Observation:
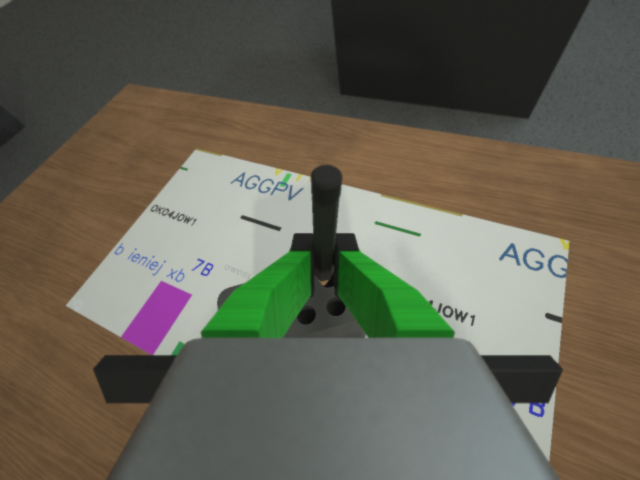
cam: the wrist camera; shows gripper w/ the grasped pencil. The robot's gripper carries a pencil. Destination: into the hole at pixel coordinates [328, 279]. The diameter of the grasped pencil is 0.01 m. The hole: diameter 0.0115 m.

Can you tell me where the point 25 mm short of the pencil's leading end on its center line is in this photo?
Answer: (323, 269)
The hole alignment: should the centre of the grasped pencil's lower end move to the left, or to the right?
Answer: right
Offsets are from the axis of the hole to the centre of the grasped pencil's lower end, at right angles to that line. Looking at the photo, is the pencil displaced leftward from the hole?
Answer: Yes
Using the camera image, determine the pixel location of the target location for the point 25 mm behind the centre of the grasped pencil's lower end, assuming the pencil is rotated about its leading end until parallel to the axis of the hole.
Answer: (316, 268)
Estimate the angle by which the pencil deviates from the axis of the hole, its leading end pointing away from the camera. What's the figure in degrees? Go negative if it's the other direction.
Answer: 4
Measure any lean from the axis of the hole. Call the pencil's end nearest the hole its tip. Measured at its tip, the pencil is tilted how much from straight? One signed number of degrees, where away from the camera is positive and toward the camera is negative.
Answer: +4°
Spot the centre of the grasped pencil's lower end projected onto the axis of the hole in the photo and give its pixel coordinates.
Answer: (327, 275)
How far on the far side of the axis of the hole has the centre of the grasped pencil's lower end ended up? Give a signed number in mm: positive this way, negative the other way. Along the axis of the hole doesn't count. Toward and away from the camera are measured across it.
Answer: -5.2
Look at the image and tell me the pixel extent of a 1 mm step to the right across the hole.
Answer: 1.6
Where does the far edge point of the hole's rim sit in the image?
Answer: (325, 271)
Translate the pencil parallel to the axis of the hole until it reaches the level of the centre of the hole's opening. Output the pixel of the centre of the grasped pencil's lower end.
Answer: (324, 288)
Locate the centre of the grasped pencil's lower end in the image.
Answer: (323, 285)
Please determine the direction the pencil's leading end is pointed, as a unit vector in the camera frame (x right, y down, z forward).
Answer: [0.00, 0.48, 0.88]
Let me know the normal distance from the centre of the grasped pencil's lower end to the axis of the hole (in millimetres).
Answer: 6.7
